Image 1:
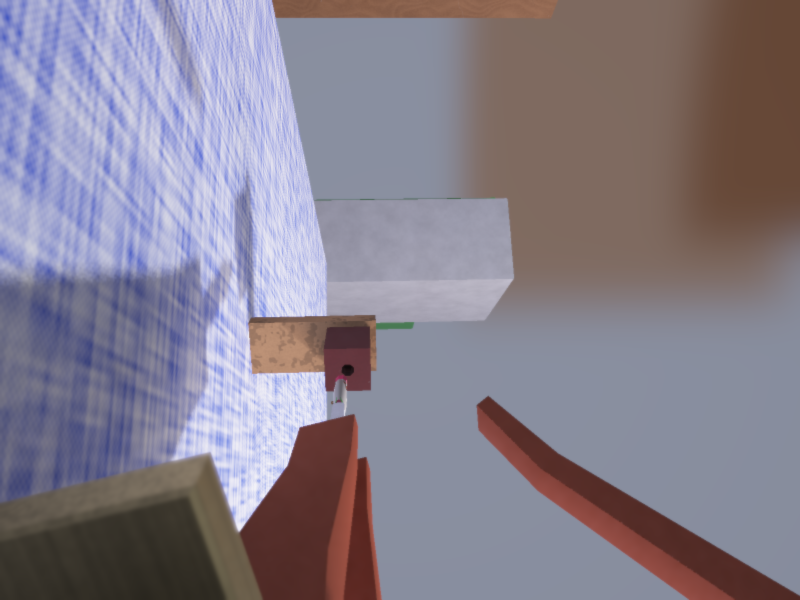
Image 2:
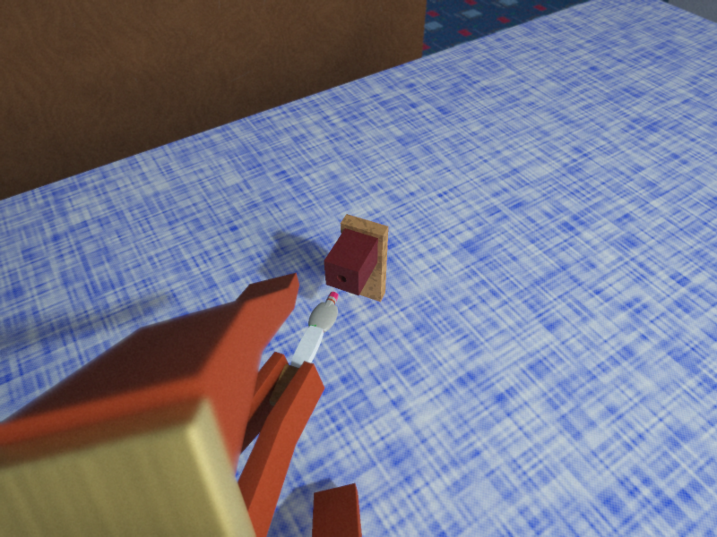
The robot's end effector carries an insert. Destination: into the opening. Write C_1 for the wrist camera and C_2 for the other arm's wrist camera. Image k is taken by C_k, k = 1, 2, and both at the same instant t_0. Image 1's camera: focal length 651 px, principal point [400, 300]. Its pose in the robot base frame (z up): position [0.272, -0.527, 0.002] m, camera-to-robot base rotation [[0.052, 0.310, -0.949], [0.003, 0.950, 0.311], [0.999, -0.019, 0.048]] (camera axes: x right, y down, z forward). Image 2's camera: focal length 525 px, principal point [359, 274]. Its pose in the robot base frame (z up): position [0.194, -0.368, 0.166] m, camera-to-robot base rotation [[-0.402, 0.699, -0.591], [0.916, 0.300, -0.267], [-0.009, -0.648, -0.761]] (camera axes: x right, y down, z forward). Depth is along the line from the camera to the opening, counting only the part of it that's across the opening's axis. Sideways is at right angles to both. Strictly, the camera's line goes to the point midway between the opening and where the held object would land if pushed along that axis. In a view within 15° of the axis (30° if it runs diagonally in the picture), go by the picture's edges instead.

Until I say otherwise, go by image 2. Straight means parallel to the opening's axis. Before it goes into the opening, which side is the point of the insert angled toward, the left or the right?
It's angled toward the left.

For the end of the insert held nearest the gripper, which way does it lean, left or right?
right

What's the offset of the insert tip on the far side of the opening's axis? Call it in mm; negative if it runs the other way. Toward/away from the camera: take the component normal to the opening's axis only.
2
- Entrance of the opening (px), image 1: [347, 370]
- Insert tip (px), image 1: [341, 379]
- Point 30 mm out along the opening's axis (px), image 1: [345, 411]
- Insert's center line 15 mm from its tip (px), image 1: [339, 403]
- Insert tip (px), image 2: [334, 294]
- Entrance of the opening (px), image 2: [341, 278]
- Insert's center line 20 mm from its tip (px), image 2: [315, 331]
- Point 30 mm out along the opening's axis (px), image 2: [309, 332]
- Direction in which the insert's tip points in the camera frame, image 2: [0.34, -0.72, 0.61]
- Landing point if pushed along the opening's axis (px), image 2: [342, 281]
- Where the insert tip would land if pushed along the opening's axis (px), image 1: [342, 370]

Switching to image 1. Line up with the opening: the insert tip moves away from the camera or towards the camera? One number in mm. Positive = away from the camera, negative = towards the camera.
0
